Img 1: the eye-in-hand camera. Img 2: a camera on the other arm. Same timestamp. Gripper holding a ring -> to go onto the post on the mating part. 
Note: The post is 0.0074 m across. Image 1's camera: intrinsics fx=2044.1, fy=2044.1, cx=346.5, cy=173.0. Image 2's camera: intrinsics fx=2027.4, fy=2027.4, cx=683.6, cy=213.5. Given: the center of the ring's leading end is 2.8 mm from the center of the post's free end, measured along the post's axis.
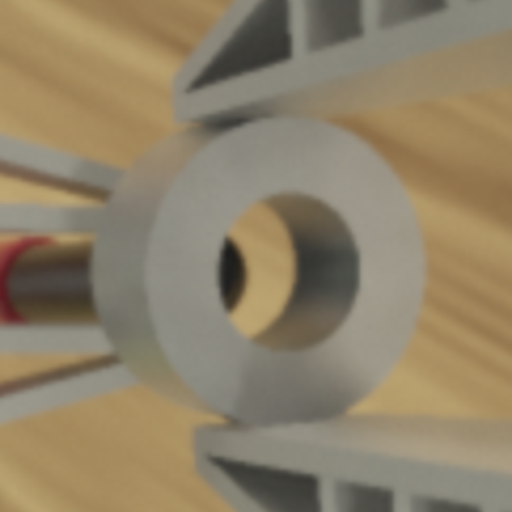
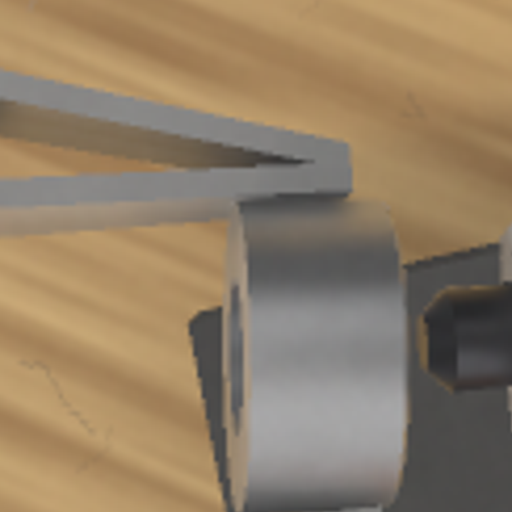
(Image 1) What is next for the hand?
Tilt the ring's back end 3.5° up in the image, pivoting on its leading end. Then guide it straight on.
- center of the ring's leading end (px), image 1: [227, 267]
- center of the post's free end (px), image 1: [212, 274]
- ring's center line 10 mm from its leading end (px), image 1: [289, 271]
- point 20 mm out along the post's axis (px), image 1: [337, 267]
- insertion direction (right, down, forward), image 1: [-0.47, 0.07, 0.88]
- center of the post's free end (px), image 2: [422, 342]
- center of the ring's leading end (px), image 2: [384, 353]
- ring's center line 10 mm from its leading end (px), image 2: [239, 357]
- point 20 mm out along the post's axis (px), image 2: [130, 368]
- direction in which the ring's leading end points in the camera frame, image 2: [0.95, -0.01, 0.30]
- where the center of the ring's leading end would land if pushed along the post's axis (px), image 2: [423, 349]
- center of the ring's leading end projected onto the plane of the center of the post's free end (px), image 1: [212, 268]
